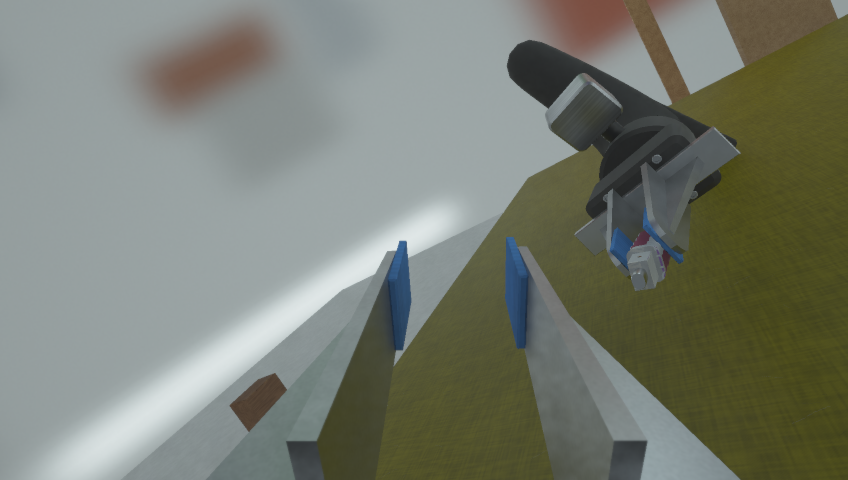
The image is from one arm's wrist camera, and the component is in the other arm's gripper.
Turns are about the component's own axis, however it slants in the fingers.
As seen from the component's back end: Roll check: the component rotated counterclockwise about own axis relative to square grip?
Yes

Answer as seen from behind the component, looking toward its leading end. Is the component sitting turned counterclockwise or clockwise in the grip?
Counterclockwise
